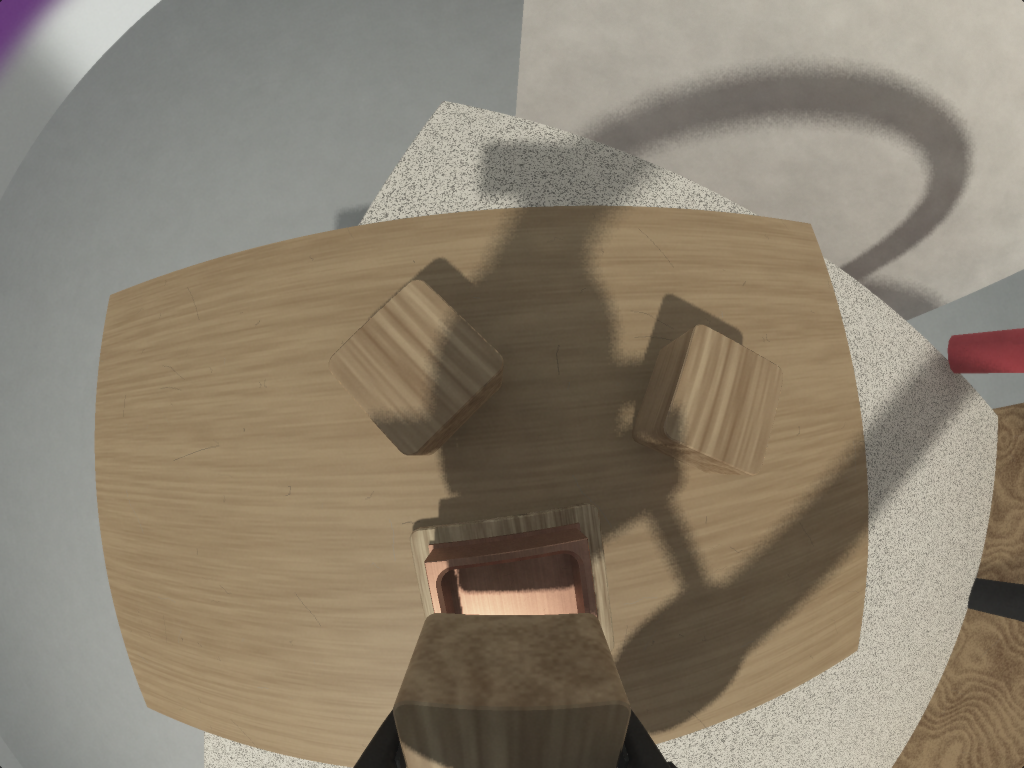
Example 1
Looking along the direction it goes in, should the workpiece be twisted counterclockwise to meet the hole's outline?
Yes.
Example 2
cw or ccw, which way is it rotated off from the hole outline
cw
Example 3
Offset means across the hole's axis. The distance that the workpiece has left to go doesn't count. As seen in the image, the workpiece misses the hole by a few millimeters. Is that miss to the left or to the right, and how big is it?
To the left, 5 mm
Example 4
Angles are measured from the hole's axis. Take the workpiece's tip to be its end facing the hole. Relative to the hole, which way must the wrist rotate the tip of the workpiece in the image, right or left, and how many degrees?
Left, 3.2 degrees
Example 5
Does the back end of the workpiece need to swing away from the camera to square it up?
No
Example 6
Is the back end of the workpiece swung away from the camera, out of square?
Yes
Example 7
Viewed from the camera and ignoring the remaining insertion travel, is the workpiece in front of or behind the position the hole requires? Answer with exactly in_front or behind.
behind
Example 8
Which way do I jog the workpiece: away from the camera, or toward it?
toward
